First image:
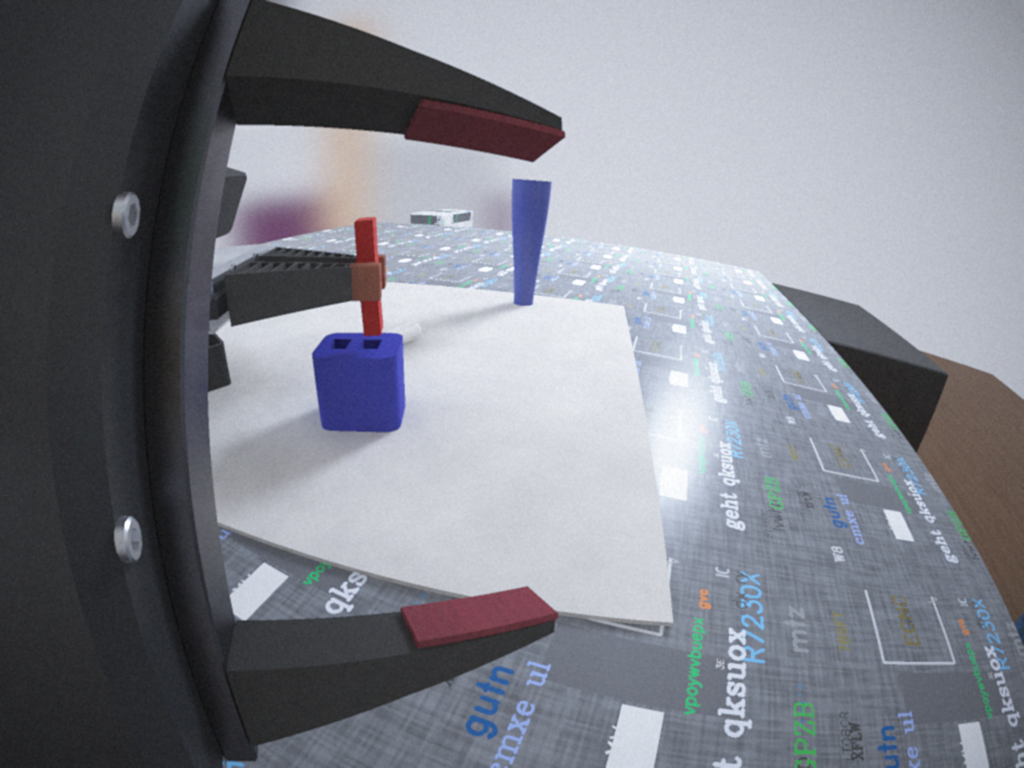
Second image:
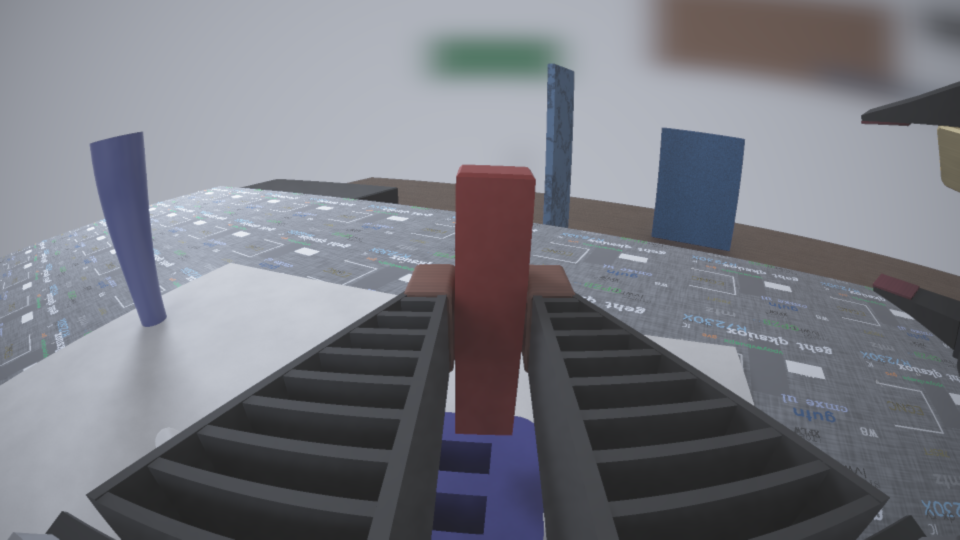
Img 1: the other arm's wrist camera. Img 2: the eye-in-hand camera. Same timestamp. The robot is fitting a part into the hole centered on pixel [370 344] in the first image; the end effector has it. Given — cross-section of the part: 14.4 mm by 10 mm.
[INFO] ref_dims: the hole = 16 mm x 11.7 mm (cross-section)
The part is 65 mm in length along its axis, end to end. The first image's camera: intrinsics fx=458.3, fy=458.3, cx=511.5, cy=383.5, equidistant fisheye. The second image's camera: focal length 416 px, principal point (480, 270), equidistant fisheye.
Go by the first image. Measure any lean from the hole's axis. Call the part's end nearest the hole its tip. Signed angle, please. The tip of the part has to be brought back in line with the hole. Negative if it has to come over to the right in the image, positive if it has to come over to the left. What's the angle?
3°

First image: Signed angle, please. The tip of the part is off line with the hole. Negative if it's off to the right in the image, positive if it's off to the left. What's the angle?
-3°

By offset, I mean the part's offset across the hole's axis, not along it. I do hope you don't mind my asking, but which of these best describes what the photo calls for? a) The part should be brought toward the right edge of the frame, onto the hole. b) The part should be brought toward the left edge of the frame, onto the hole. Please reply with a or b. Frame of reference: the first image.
b

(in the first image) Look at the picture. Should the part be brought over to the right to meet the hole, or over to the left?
left

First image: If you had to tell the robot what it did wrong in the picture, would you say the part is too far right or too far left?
I'd say it's too far right.

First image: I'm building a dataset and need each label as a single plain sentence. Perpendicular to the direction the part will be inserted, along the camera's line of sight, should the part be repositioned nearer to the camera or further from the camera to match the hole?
It should be repositioned further from the camera.

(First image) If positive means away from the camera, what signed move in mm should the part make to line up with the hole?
+6.5 mm

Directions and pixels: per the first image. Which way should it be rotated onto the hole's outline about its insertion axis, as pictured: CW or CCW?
CW

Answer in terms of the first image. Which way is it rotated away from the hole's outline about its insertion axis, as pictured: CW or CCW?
CCW
